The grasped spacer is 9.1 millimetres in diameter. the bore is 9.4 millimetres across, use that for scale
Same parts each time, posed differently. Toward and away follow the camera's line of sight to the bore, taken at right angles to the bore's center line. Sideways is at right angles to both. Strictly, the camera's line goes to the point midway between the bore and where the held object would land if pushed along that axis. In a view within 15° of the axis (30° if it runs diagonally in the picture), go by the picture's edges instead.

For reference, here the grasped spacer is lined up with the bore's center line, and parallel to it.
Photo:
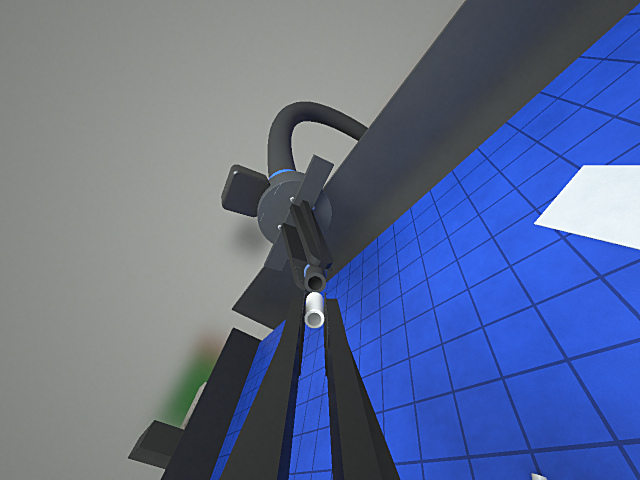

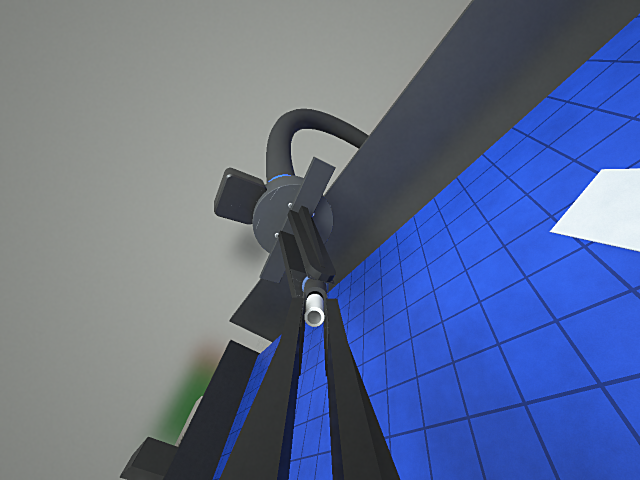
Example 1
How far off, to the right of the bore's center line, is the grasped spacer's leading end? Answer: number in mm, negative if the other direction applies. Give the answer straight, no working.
0.0
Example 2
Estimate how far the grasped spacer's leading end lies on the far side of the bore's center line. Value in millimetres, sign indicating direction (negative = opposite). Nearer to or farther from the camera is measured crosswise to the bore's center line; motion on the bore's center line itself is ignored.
-0.1
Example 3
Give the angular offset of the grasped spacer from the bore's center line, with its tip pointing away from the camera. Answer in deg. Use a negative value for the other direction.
3
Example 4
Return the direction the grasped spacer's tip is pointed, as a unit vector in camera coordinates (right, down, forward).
[-0.01, -0.07, 1.00]

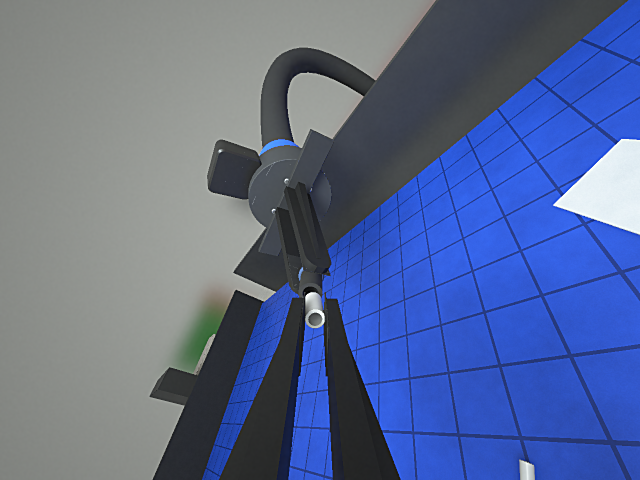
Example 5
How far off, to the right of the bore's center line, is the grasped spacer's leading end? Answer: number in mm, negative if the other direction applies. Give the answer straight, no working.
1.6
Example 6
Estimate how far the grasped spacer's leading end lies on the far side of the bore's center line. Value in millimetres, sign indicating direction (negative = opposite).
-2.7
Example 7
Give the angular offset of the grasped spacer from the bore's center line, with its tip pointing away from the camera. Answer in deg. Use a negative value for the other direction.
10
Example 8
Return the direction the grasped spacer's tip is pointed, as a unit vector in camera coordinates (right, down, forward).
[-0.08, -0.16, 0.98]

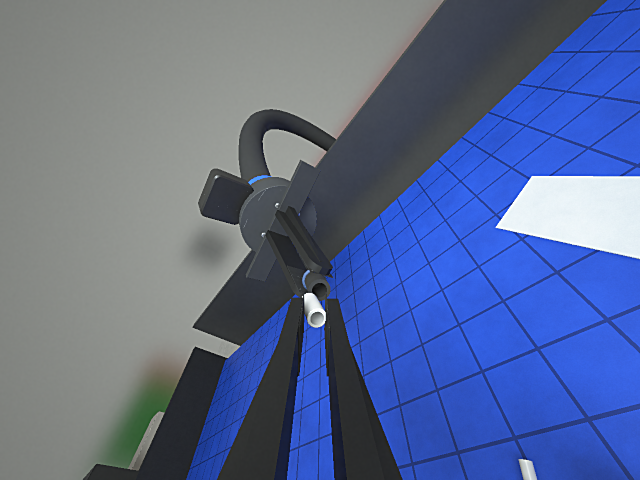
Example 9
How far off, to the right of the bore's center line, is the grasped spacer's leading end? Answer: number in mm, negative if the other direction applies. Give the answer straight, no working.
-8.0
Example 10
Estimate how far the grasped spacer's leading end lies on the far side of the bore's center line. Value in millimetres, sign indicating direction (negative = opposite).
-4.3
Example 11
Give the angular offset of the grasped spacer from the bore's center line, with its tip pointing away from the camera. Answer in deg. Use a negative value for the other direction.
-1
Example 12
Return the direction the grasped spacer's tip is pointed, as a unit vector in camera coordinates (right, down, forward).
[-0.22, -0.12, 0.97]

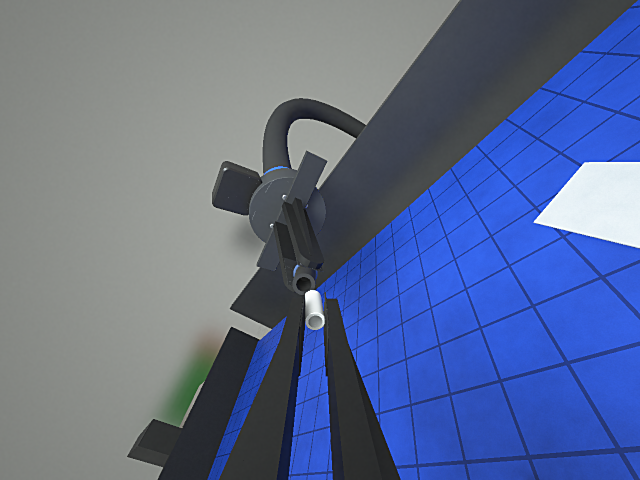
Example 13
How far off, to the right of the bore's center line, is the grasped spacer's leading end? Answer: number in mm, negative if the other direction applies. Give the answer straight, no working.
5.8
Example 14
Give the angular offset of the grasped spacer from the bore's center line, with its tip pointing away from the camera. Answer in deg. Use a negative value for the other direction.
-6
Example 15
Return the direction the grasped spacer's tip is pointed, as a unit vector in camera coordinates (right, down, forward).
[-0.09, -0.28, 0.96]

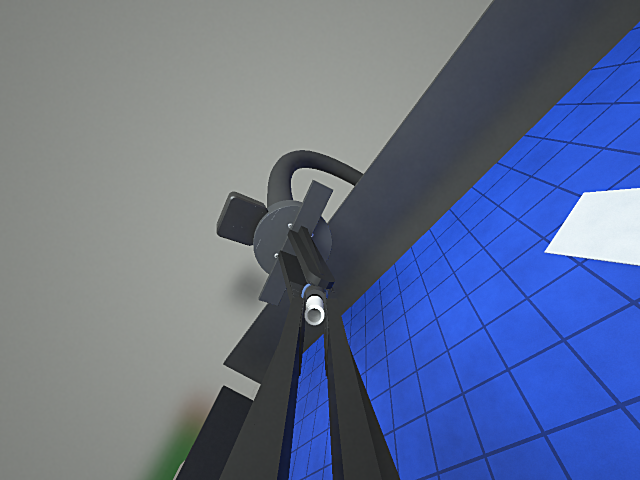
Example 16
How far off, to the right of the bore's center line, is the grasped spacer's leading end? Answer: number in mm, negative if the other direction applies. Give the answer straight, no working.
0.1
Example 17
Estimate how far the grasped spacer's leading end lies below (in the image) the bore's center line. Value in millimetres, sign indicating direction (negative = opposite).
0.1
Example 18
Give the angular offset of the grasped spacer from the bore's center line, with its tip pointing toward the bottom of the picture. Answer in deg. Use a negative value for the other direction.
-1
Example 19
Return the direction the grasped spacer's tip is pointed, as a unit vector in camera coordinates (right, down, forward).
[-0.01, 0.03, 1.00]

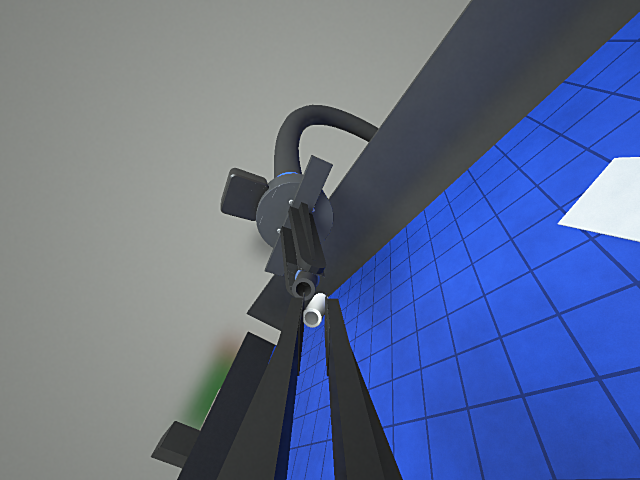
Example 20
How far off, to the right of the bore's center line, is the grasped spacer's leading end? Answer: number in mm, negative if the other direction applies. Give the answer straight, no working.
11.2
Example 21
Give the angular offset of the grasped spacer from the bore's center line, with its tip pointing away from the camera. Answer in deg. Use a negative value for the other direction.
0
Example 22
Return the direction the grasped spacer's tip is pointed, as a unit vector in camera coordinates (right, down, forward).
[0.20, -0.11, 0.97]
